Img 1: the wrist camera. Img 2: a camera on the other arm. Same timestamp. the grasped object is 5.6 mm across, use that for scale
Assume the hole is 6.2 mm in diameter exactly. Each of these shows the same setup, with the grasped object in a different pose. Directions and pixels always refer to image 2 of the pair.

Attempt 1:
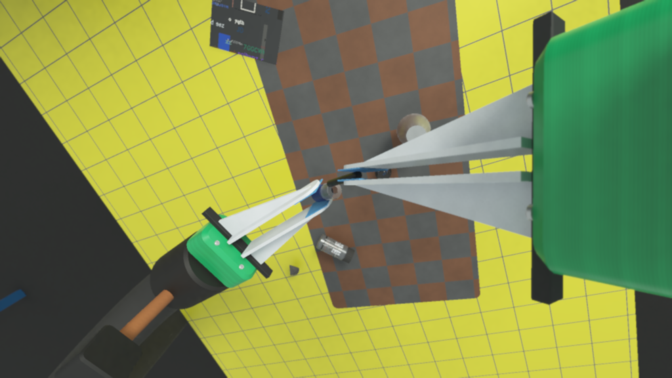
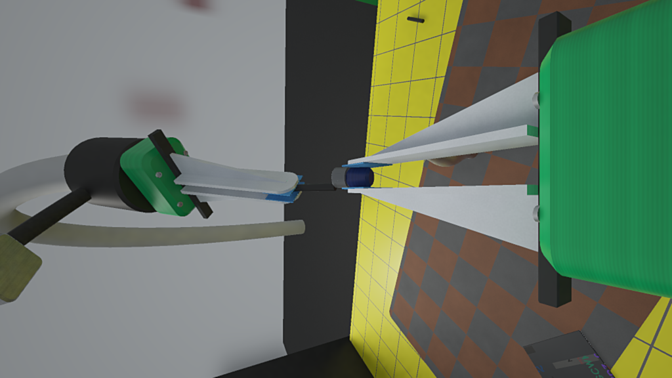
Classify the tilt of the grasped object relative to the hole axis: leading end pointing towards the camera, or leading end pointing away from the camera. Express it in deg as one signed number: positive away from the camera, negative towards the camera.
3
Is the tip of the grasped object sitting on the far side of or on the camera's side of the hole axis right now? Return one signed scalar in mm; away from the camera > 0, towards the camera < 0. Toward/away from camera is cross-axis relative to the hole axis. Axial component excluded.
-0.4
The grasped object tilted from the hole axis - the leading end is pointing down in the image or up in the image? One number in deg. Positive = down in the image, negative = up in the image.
-2

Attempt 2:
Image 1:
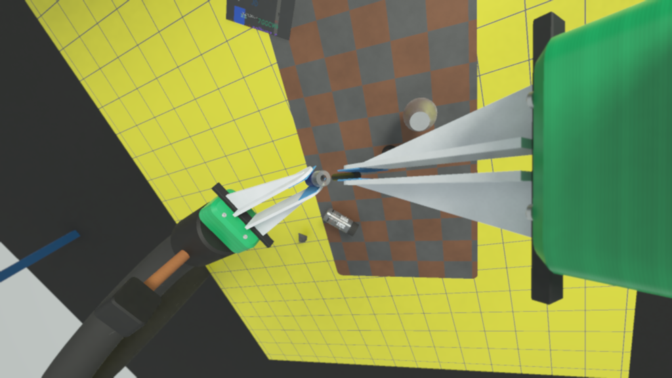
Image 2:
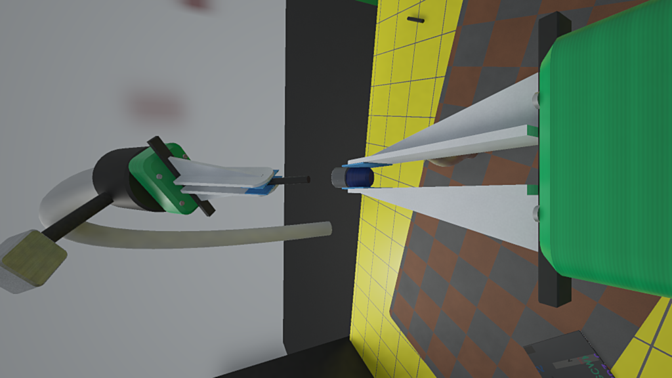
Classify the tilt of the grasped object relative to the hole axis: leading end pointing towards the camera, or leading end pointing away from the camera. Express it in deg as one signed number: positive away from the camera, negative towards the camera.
5
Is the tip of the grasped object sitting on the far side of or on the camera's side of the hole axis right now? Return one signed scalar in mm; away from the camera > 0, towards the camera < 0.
-1.5
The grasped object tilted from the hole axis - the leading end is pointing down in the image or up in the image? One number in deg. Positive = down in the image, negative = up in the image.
-3

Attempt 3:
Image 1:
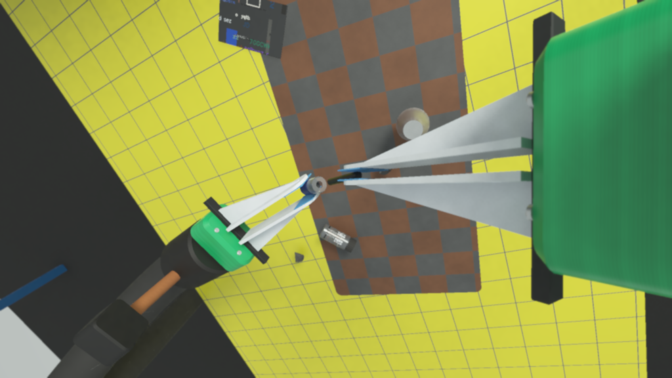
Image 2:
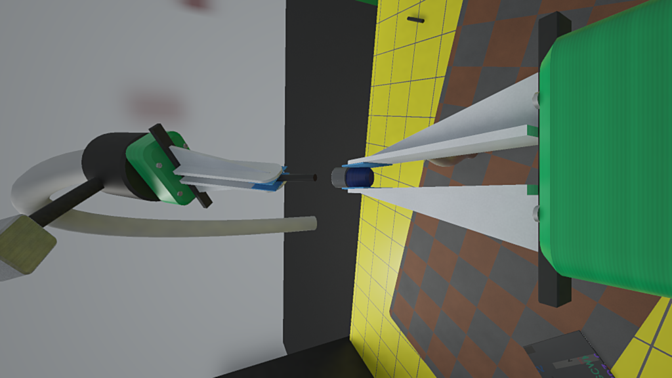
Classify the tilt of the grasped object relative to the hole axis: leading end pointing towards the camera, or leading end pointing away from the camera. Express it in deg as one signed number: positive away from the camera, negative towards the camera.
0
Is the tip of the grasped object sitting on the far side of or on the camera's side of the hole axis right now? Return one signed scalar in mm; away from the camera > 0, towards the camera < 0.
0.2
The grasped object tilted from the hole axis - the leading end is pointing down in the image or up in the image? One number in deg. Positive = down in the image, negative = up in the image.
0
